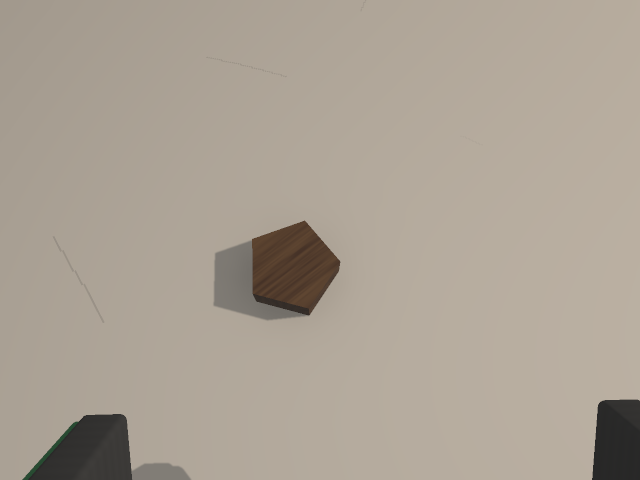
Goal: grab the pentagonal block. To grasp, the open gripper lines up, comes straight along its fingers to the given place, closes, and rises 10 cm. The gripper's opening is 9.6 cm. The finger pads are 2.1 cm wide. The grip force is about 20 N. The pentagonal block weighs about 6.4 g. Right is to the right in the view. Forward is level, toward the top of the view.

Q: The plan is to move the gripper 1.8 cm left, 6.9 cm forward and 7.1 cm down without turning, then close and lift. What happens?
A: It's held firmly, and lifts cleanly.

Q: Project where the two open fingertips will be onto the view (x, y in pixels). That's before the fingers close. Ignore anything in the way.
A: [171, 258] and [416, 252]
